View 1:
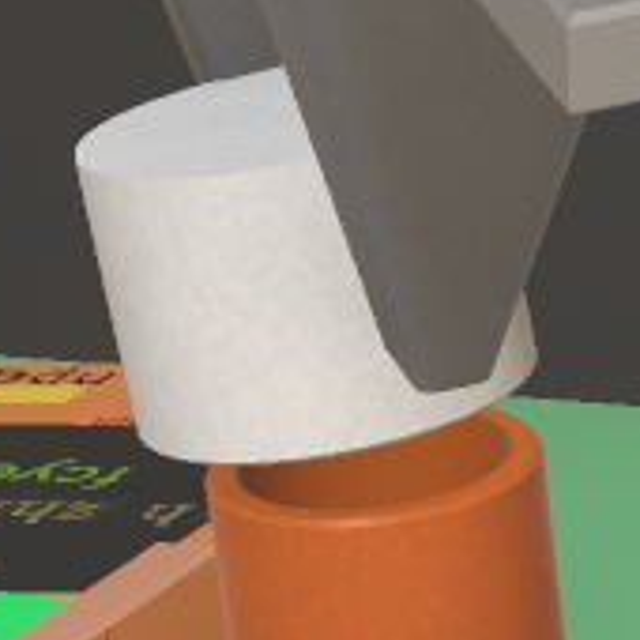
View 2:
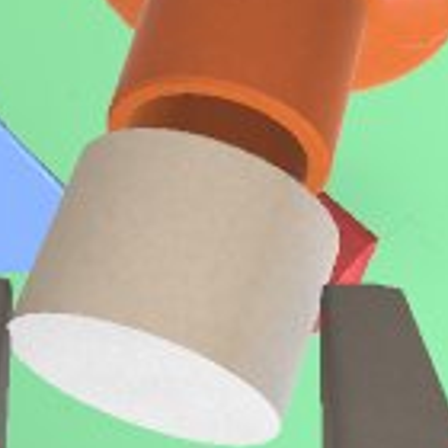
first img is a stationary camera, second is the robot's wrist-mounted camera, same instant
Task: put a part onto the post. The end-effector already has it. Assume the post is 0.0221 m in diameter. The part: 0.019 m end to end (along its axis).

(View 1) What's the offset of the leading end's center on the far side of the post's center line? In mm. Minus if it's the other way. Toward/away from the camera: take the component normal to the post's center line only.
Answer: -1.0
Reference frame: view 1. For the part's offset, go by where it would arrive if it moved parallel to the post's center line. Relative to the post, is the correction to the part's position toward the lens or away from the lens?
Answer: Away from the lens
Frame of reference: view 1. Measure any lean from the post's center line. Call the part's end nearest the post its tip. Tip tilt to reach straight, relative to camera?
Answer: 3° away from the camera.
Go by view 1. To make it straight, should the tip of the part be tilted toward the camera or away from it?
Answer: The tip should be tilted 3° away from the camera.
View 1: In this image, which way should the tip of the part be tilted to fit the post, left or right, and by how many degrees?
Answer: Left, 4 degrees
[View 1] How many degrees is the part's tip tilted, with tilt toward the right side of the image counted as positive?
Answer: 4°
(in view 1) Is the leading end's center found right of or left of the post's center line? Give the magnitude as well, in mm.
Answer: Left, 1.7 mm
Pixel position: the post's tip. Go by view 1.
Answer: [373, 457]
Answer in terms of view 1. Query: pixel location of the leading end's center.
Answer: [339, 396]
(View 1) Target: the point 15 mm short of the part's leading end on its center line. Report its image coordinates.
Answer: [291, 174]
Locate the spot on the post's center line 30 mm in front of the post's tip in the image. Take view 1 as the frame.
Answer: [315, 15]
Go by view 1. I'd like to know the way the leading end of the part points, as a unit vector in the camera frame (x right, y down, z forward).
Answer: [0.15, 0.91, 0.38]
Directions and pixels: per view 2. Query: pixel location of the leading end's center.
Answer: [207, 206]
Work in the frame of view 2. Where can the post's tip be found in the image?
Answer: [216, 152]
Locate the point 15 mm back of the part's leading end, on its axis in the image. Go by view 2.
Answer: [155, 345]
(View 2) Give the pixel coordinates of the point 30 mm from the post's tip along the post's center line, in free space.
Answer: [133, 439]
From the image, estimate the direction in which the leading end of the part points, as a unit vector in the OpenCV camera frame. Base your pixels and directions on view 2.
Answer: [0.33, -0.87, 0.38]
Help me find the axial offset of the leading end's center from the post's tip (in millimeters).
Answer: 4.9 mm
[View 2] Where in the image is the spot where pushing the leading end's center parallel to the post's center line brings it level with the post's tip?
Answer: [219, 164]
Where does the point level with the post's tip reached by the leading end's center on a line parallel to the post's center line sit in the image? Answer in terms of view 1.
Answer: [348, 466]
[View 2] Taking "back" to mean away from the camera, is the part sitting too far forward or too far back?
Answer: too far back
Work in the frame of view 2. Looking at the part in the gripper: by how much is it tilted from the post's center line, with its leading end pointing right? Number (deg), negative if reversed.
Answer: 4
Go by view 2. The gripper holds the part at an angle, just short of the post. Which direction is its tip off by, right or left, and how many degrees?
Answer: Right, 4 degrees
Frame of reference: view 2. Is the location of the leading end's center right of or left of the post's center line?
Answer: Right
